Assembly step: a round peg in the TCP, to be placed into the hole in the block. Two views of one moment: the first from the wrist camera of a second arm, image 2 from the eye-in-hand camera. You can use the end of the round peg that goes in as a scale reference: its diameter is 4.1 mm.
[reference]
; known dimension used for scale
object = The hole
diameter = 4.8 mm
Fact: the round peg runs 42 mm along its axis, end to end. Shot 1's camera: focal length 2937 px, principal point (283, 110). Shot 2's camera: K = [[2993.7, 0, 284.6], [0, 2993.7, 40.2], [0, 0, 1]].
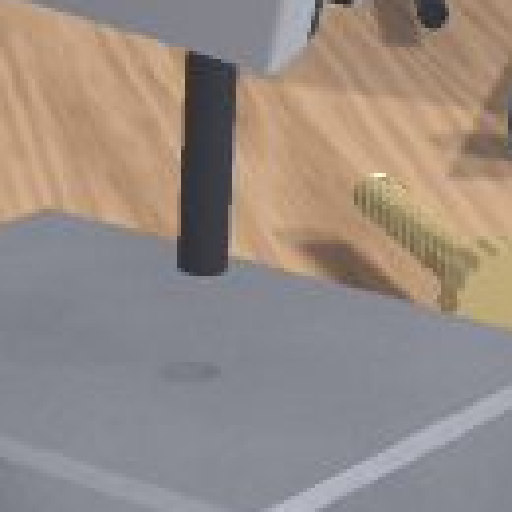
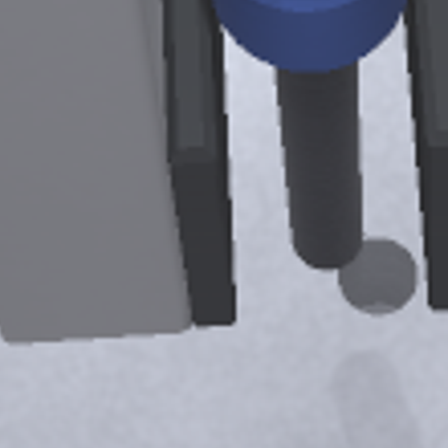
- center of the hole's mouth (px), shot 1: (188, 372)
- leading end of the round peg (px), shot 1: (202, 267)
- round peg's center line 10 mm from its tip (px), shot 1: (208, 148)
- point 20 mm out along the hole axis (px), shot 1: (186, 131)
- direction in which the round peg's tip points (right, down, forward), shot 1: [-0.05, 0.95, 0.29]
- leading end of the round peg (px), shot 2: (327, 236)
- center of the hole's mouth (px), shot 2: (378, 276)
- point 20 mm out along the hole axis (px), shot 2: (376, 171)
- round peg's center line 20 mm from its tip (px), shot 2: (318, 102)
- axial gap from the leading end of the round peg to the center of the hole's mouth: 0.79 cm
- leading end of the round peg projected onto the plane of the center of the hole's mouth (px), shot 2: (330, 275)
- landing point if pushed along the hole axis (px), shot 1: (203, 360)
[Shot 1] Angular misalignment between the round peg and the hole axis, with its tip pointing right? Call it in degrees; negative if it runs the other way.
-3
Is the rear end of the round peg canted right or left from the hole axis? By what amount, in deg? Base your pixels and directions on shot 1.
3 degrees right
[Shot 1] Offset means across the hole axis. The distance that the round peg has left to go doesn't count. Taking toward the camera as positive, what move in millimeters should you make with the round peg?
2.6 mm
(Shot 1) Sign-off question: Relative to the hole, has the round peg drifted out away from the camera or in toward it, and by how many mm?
Out away from the camera, 2.6 mm
